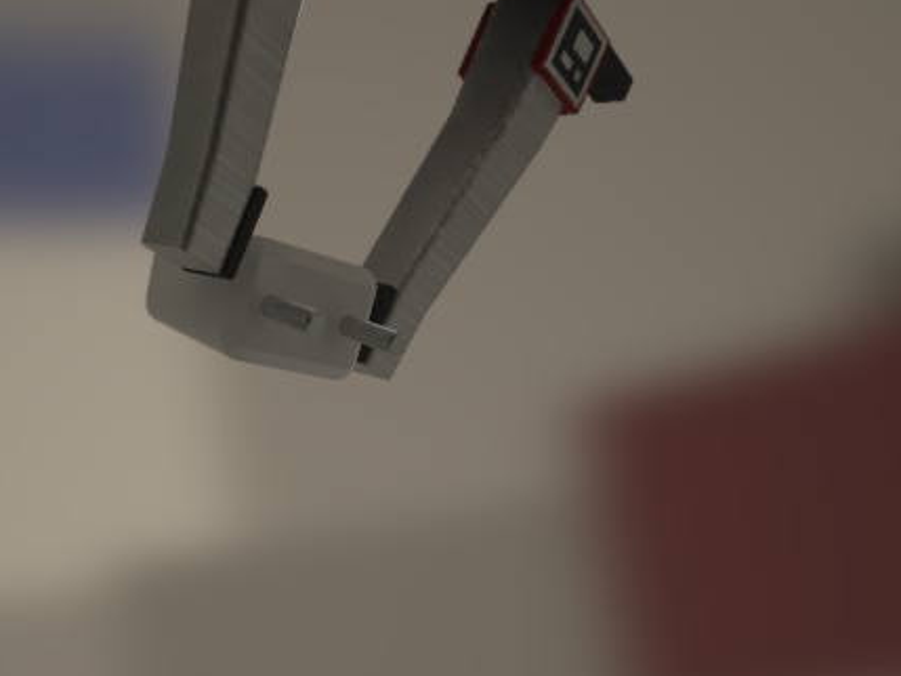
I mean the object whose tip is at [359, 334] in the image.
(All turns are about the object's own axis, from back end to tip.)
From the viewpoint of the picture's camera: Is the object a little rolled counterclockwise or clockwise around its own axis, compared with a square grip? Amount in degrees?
Counterclockwise, 14.6°
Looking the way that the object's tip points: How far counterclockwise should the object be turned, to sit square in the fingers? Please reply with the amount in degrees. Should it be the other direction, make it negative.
14.6
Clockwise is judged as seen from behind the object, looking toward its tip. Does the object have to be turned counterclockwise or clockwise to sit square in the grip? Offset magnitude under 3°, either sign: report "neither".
Counterclockwise
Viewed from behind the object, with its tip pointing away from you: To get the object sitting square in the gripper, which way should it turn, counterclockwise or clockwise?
Counterclockwise
